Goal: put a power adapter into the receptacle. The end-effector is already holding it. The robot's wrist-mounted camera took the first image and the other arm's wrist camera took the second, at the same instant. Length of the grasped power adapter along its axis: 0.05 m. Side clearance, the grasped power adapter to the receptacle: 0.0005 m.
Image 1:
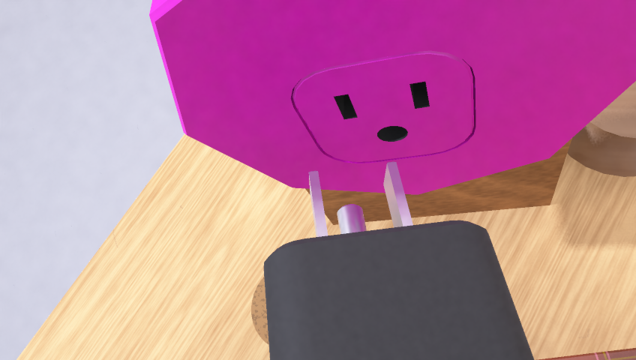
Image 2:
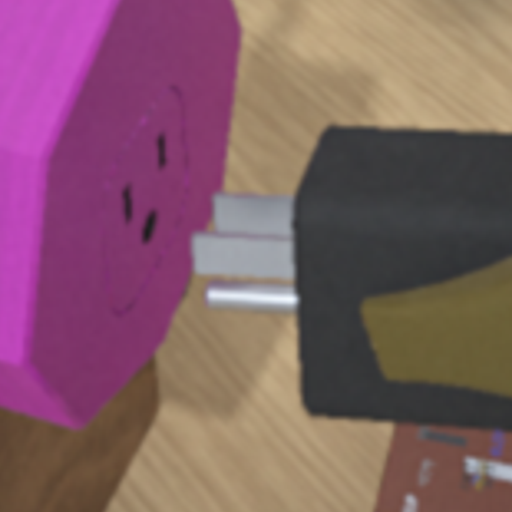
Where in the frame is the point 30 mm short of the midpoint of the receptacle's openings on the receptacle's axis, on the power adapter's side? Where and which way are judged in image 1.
[396, 283]
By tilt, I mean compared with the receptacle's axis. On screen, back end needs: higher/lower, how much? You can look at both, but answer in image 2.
Lower, 11°
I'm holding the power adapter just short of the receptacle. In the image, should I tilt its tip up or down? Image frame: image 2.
Up
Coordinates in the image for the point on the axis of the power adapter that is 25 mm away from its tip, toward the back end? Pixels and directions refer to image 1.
[378, 335]
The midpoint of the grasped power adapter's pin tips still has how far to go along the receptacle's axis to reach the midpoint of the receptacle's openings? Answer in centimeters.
1.31 cm
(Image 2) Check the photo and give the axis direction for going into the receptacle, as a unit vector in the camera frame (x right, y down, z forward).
[-0.94, -0.20, 0.26]
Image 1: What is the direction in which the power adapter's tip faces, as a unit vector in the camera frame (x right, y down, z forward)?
[-0.13, -0.82, 0.55]
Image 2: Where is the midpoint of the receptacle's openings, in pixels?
[147, 200]
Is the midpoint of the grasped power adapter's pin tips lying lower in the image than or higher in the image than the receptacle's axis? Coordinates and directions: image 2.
Lower
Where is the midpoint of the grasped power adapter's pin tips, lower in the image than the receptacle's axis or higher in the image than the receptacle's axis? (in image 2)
Lower
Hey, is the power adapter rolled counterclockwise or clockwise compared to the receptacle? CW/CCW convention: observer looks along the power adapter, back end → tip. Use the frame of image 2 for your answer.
Clockwise
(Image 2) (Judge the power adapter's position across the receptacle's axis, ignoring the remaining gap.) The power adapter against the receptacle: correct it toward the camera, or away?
away
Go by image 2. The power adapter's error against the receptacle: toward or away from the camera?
Toward
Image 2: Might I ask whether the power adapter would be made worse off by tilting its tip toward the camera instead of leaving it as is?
Yes
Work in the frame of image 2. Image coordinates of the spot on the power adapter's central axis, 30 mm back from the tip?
[398, 272]
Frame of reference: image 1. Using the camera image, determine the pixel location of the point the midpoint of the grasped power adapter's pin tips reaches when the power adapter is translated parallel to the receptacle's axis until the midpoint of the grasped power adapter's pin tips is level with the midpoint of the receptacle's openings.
[349, 128]
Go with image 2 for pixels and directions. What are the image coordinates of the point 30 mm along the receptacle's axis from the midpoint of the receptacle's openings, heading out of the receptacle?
[325, 246]
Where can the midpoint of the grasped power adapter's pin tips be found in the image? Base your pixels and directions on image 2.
[205, 261]
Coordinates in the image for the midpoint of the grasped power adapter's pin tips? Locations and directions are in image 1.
[350, 192]
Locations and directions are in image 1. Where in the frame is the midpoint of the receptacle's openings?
[387, 117]
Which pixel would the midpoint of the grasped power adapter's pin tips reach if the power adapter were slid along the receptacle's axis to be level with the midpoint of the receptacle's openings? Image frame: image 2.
[128, 240]
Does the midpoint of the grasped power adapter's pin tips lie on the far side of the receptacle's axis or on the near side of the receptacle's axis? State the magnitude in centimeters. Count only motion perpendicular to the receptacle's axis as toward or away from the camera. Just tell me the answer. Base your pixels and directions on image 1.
Far side, 0.31 cm
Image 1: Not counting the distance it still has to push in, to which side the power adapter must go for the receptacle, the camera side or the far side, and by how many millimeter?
To the camera side, 3.1 mm.
